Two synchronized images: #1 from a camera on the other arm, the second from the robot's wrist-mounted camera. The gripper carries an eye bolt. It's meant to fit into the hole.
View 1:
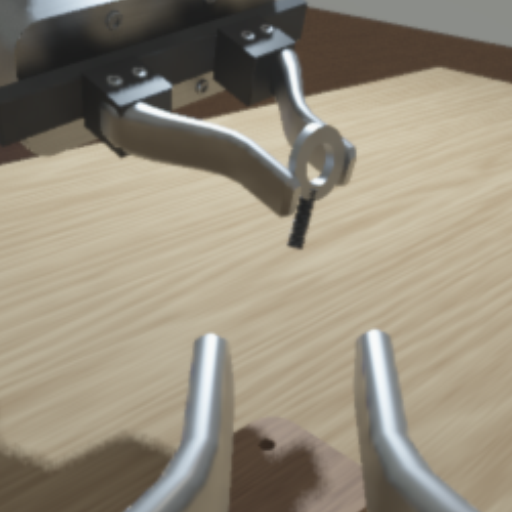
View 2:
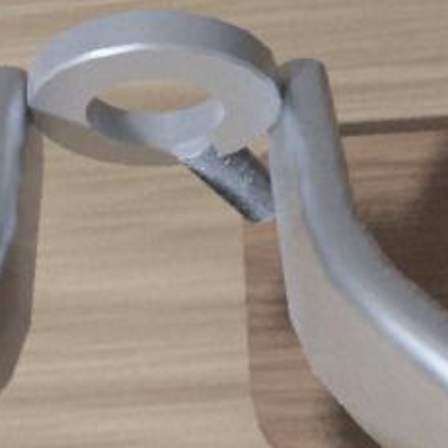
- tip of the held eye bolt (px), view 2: (263, 200)
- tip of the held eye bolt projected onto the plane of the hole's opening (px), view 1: (286, 431)
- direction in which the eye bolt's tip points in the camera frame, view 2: [0.44, 0.37, 0.82]
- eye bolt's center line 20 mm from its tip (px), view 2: (171, 113)
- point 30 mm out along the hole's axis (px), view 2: (350, 310)
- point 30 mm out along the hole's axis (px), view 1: (268, 368)

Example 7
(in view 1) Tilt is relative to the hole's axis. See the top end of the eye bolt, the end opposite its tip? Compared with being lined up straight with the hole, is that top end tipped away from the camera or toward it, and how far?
Away from the camera, 14 degrees.
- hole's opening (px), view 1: (266, 444)
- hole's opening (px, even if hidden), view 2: (345, 371)
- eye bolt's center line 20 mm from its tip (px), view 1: (313, 173)
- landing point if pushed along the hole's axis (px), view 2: (285, 376)
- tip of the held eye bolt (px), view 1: (294, 247)

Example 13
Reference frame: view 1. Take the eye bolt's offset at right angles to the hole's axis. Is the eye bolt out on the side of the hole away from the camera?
Yes

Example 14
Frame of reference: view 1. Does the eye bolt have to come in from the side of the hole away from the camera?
Yes

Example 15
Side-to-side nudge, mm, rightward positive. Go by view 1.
-6.2 mm
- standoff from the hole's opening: 66.4 mm

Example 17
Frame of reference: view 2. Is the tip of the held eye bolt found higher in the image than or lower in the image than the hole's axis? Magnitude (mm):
0.4 mm lower

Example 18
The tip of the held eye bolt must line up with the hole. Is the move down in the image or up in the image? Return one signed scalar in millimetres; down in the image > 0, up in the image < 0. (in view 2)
-0.4
